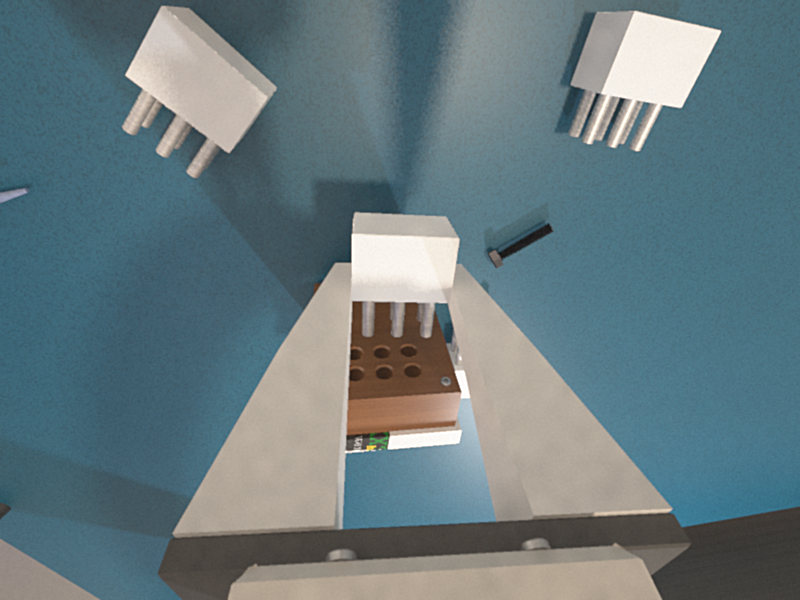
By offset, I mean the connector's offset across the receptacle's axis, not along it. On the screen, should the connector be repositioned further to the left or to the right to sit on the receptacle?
It should be repositioned further to the left.
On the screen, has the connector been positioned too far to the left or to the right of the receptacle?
It has been positioned too far to the right.
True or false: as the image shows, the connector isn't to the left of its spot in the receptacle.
True
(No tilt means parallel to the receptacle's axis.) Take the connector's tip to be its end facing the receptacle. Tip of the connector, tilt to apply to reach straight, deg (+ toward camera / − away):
-6°
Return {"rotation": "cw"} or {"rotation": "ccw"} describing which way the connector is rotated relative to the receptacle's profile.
{"rotation": "cw"}
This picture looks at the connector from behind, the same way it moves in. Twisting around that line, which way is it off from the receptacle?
Clockwise.
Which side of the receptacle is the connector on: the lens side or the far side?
the far side
